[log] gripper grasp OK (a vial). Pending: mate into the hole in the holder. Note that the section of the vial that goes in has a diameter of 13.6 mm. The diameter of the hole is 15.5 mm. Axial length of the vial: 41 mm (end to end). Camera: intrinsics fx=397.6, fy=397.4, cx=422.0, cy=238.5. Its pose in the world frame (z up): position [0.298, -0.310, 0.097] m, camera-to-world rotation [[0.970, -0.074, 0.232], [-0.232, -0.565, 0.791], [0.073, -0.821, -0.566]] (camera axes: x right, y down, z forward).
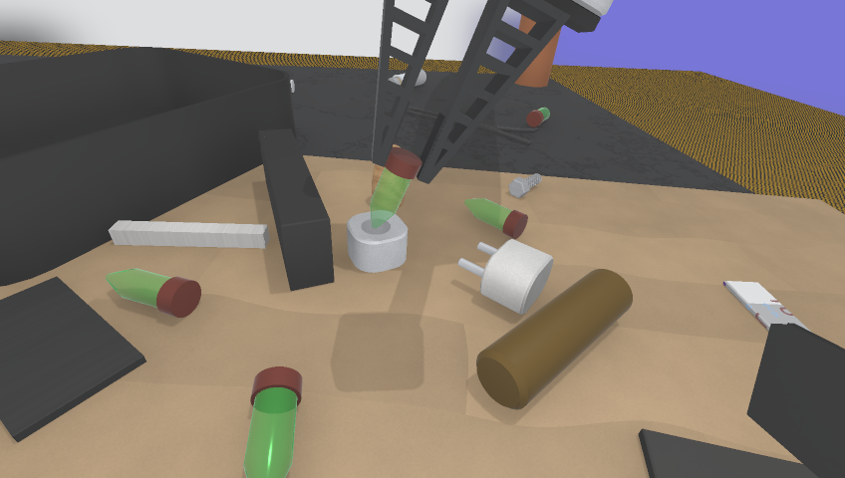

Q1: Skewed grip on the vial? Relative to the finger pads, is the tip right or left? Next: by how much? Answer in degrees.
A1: 0°
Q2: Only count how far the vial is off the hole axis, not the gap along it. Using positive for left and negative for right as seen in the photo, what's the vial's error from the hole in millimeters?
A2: +0.8 mm
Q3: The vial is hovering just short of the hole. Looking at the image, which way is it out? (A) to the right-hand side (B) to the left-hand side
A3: B
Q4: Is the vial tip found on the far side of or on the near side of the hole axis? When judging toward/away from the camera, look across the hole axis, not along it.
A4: near side
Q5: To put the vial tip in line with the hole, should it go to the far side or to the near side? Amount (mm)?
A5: 5.0 mm to the far side
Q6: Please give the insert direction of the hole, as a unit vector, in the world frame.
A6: [0.00, 0.00, -1.00]
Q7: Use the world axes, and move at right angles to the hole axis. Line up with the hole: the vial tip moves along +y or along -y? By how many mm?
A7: 4.8 mm +y
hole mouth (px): (375, 226)
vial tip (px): (374, 226)
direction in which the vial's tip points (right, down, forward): [-0.41, 0.77, 0.49]
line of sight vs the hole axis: 57°
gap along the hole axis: 3.2 mm
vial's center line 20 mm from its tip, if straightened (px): (374, 191)
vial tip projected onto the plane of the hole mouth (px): (374, 231)
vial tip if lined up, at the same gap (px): (376, 221)
